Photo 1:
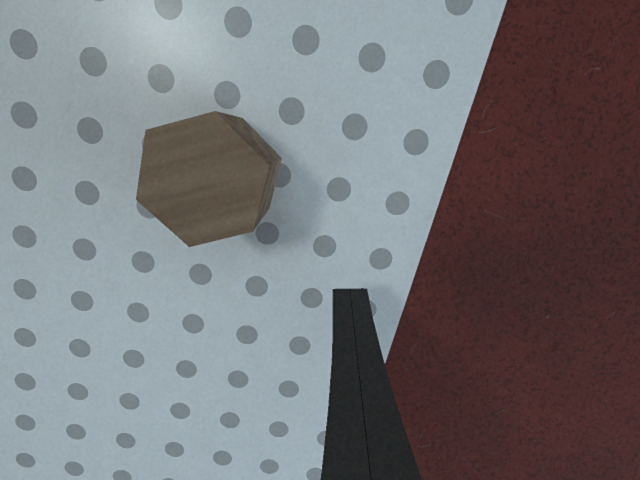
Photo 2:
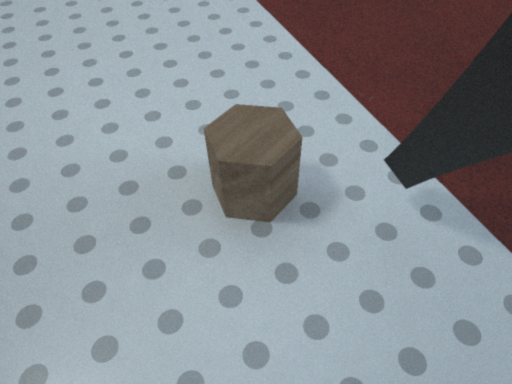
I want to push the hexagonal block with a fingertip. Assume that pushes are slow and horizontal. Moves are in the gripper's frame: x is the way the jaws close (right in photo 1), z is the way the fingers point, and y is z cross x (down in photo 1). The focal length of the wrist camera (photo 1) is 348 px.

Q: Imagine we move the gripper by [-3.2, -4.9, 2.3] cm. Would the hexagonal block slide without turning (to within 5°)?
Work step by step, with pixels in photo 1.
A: The push goes from [348, 299] to [254, 151].
In photo 1, it goes mostly up.
The center of mass is at [218, 176].
The push's line passes right of the center of mass.
Pushing up, right of the center of mass, turns it counterclockwise.
Answer: No.
